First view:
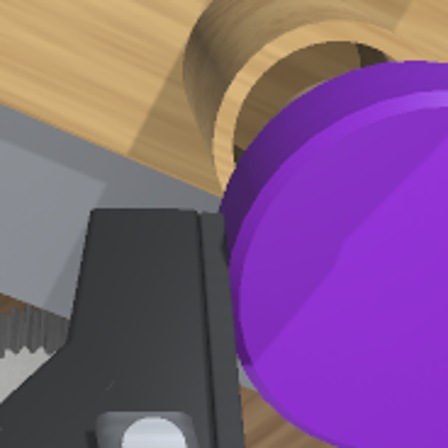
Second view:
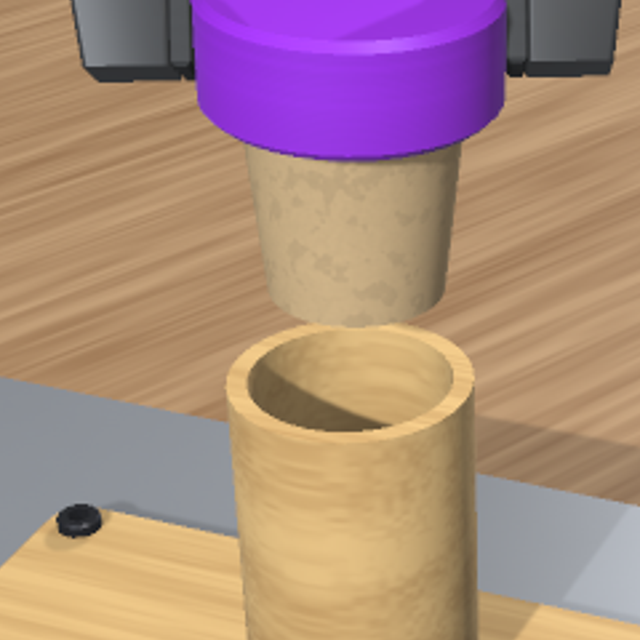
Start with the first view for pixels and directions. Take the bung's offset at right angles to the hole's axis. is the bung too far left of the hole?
yes
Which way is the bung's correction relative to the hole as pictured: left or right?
Right
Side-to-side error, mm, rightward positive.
-1.3 mm
